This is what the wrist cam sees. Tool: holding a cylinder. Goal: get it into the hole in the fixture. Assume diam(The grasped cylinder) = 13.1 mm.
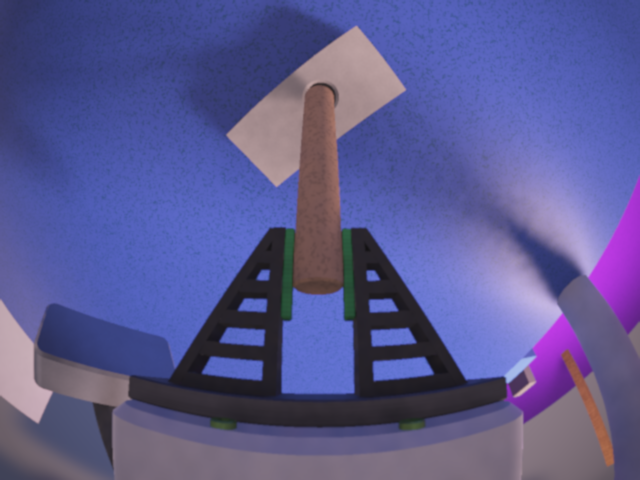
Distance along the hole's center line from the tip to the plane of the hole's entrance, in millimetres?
Hard to tell from nearly end-on: probably 2 to 17 mm. A side view would help.
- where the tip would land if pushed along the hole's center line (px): (319, 95)

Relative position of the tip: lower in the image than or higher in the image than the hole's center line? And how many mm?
higher, 0.6 mm
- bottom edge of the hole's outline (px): (320, 111)
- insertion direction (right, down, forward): [0.02, -0.56, 0.83]

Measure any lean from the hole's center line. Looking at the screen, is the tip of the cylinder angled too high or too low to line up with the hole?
Too high
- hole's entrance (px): (320, 97)
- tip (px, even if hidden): (319, 96)
